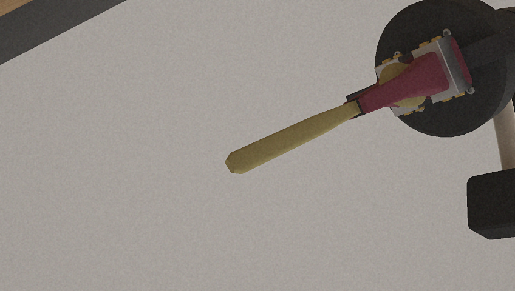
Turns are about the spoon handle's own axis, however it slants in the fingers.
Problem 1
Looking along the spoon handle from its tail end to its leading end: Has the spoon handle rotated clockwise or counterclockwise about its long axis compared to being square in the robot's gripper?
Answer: clockwise

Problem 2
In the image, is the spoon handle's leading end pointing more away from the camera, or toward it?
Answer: toward
